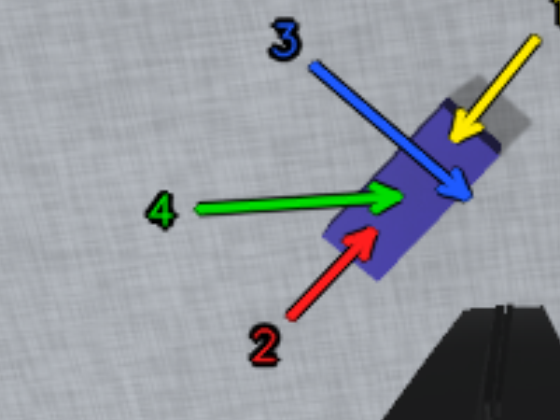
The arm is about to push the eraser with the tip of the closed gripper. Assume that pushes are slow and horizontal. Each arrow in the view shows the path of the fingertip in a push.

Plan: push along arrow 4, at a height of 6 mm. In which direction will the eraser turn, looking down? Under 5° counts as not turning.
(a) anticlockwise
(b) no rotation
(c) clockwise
a
